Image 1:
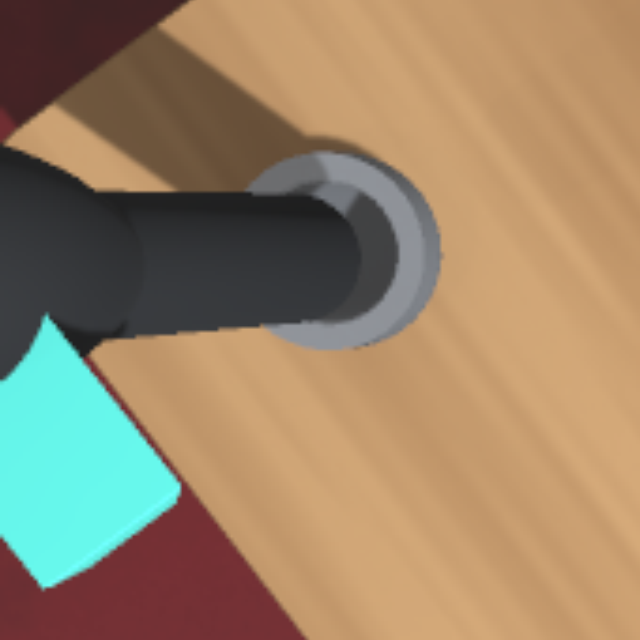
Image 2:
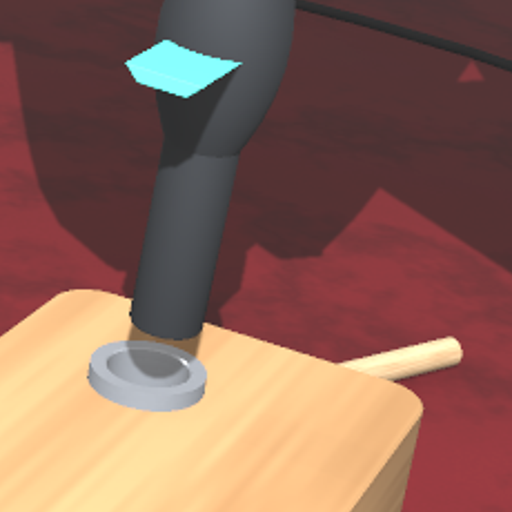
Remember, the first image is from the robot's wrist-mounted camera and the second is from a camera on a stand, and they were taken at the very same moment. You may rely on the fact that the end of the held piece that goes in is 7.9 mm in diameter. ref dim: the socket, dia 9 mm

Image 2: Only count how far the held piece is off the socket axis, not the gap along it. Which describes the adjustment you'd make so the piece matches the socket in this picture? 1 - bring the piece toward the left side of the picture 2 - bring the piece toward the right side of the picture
1
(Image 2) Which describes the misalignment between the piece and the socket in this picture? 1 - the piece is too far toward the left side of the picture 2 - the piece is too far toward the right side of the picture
2
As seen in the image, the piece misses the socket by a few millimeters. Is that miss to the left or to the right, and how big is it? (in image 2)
To the right, 1.0 mm
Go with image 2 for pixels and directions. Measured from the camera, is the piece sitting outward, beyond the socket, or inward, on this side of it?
Inward
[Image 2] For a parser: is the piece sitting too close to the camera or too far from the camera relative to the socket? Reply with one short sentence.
It is too close to the camera.
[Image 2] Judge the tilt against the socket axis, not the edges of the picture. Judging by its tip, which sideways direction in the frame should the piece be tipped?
Right
